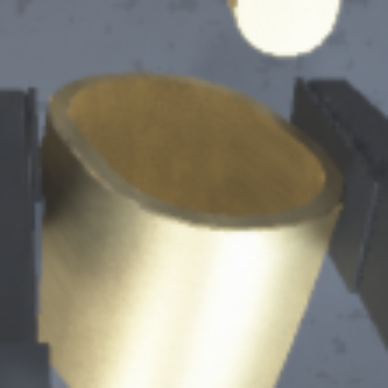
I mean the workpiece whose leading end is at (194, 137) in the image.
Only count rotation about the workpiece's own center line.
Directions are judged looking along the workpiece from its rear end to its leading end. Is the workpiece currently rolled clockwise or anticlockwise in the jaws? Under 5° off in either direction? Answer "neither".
clockwise
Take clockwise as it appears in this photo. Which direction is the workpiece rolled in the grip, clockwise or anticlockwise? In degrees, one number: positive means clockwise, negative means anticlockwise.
-18.9
